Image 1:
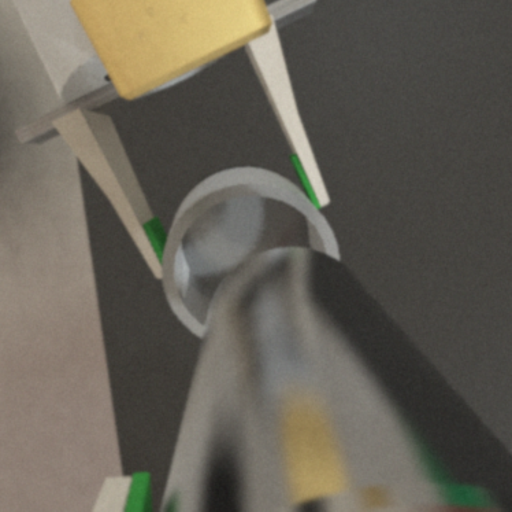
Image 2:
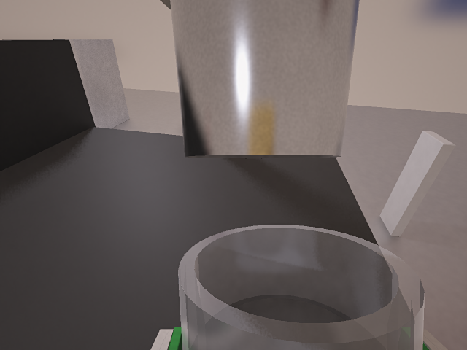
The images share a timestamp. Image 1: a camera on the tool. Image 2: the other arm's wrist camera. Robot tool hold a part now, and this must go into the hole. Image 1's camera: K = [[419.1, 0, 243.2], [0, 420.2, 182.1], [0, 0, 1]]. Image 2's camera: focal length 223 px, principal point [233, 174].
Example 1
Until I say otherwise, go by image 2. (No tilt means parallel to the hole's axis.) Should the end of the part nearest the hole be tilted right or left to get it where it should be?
right
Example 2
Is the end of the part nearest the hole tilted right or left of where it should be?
left
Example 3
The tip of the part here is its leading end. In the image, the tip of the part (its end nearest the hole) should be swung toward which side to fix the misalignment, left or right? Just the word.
right
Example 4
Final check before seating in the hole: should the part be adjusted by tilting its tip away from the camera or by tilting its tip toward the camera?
It should be adjusted by tilting its tip 2° away from the camera.
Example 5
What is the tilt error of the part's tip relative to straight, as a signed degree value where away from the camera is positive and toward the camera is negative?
-2°
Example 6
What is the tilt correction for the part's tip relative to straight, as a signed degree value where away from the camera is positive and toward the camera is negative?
+2°
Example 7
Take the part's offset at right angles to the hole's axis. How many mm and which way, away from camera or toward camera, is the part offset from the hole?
5.1 mm away from the camera.
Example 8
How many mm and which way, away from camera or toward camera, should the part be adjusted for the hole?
5.1 mm toward the camera.
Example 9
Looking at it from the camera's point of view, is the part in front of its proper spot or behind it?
behind
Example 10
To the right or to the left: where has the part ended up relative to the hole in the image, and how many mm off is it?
To the left, 7.0 mm
